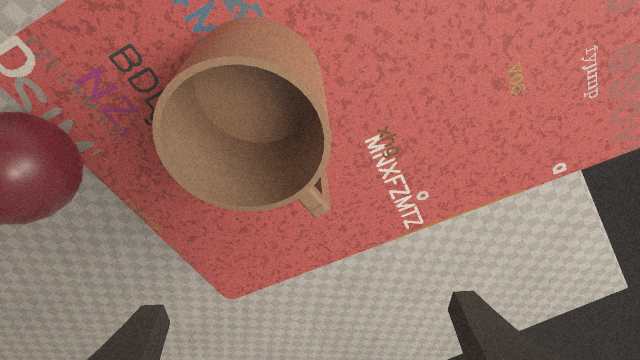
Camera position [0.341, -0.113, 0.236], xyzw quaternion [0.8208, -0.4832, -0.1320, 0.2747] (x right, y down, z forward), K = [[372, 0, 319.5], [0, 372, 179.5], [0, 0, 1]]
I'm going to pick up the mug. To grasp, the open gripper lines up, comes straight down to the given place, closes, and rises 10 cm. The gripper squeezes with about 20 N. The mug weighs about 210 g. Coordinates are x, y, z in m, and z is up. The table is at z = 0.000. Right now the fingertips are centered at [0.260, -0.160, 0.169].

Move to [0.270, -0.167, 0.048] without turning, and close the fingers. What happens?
It's held firmly, and lifts cleanly.
